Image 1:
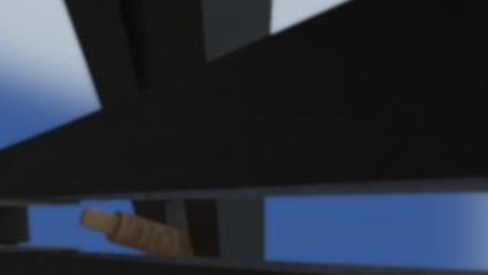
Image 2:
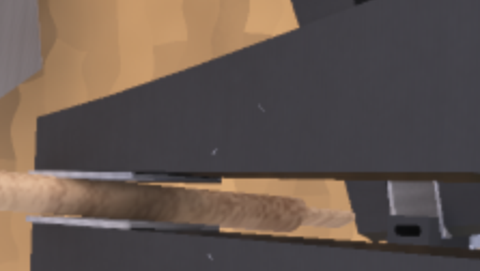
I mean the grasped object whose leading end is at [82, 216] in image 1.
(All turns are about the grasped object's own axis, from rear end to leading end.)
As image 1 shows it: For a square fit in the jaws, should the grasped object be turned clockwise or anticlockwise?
anticlockwise
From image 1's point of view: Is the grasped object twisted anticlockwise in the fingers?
no
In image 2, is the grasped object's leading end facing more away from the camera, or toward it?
away
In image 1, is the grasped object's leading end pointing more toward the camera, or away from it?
toward
